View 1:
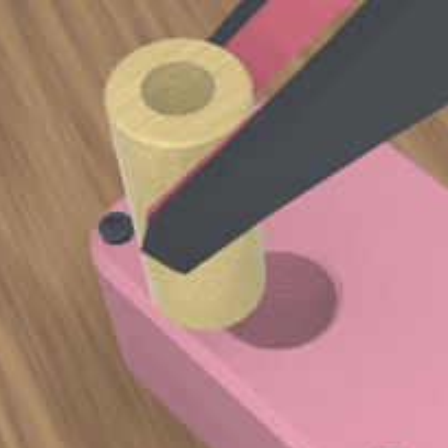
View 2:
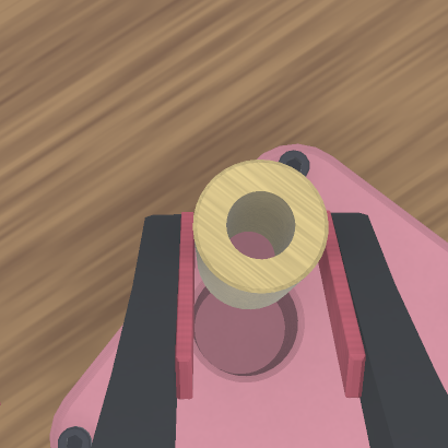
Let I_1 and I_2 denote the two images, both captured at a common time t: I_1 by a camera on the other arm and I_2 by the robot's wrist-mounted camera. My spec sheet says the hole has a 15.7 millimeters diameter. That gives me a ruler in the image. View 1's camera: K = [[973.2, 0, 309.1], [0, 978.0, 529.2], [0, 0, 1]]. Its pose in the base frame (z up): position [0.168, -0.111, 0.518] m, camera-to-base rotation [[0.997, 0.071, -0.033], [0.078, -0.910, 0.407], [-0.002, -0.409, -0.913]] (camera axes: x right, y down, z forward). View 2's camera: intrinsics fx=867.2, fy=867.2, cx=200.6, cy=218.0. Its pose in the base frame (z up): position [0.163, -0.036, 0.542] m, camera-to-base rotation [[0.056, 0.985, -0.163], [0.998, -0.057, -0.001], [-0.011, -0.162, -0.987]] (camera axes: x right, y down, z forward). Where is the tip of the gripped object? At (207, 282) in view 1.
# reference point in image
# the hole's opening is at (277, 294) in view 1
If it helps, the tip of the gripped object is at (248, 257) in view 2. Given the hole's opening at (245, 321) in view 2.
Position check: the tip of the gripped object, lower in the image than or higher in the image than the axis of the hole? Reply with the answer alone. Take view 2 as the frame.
higher
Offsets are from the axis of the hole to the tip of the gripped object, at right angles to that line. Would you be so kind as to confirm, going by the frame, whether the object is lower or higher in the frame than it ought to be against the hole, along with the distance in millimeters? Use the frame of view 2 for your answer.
Higher, 9.5 mm
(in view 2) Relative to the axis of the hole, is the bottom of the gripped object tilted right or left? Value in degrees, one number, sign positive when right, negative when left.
0
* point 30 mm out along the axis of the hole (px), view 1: (268, 111)
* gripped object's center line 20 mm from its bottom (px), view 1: (190, 168)
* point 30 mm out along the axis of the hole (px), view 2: (255, 309)
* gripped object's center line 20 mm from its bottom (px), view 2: (255, 238)
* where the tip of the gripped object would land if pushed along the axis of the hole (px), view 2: (248, 257)
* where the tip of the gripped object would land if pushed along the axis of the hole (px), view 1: (207, 282)
